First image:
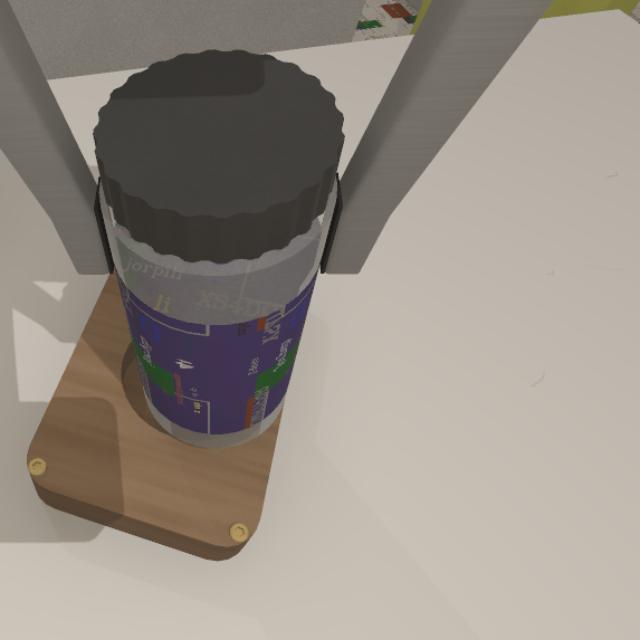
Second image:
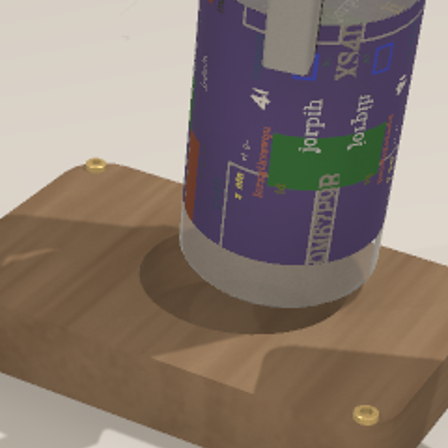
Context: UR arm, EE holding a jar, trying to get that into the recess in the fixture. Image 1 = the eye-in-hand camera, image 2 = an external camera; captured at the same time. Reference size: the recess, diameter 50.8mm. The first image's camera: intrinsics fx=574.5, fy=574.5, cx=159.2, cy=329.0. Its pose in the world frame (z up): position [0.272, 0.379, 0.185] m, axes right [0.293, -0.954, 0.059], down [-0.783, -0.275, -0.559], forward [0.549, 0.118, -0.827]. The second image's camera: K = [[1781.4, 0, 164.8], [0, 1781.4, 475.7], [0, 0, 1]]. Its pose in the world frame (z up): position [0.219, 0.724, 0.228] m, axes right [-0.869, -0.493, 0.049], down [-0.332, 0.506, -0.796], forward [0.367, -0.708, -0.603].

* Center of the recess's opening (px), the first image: [192, 373]
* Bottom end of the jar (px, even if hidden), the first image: [214, 382]
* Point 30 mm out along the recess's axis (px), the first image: [203, 325]
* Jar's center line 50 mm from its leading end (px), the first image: [215, 299]
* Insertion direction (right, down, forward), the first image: [-0.06, 0.56, 0.83]
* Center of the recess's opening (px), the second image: [244, 277]
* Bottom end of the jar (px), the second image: [277, 249]
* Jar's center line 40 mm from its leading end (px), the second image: [296, 108]
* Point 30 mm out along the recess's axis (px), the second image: [254, 164]
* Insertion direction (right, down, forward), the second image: [-0.05, 0.80, 0.60]
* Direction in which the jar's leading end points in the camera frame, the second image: [-0.06, 0.70, 0.71]
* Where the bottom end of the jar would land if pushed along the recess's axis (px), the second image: [276, 268]
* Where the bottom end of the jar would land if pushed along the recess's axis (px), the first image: [212, 390]

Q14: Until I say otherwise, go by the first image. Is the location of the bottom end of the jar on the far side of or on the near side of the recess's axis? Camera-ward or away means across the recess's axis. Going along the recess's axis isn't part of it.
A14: Near side

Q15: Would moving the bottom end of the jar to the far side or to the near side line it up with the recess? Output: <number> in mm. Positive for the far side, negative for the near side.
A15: +4.7

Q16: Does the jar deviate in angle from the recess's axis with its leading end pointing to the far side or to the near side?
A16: Far side

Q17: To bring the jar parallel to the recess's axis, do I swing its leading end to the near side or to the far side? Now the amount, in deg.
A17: Near side, 4 degrees

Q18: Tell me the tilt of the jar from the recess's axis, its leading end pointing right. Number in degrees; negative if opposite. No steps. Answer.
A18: +7

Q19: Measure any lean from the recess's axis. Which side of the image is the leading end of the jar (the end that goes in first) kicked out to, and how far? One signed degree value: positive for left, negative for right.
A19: -7°
